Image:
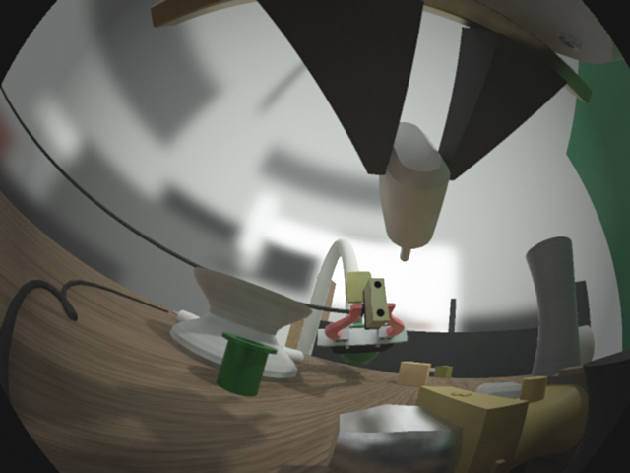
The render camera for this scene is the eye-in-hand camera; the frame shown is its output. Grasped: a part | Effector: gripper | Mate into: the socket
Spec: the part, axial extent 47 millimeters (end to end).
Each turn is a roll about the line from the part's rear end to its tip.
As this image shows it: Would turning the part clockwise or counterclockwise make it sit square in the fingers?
Counterclockwise
